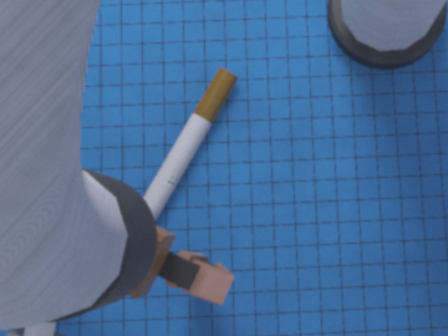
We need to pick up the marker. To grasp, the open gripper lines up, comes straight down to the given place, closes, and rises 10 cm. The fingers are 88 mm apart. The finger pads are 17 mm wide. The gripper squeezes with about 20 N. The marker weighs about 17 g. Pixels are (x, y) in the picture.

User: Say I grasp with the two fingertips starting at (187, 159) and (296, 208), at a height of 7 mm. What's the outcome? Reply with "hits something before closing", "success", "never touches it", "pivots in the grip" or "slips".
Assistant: hits something before closing
